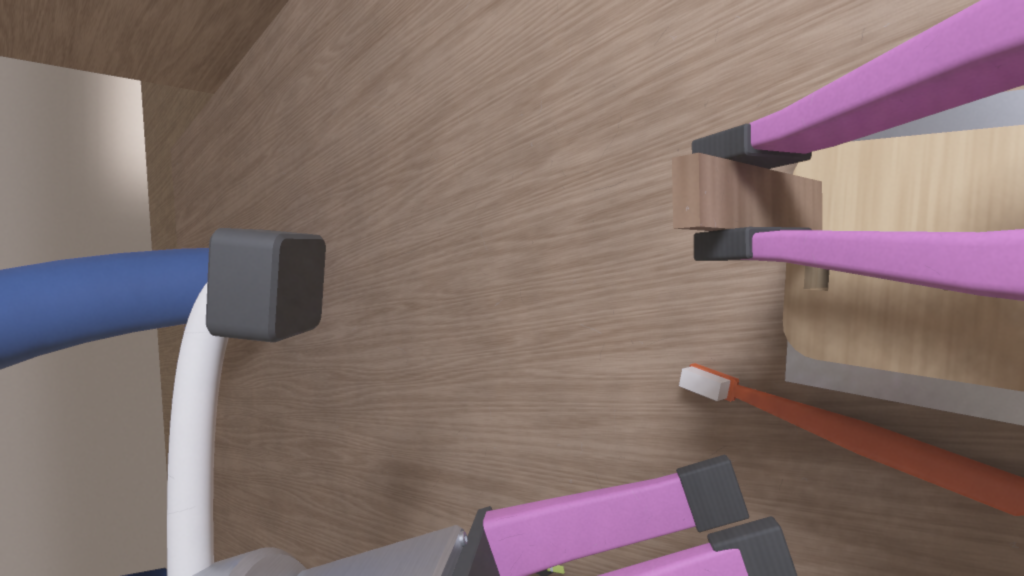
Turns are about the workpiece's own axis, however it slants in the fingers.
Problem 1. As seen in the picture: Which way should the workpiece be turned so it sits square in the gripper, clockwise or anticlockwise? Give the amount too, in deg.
0°

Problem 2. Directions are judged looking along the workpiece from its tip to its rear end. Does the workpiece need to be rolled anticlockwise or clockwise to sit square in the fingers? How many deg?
0°
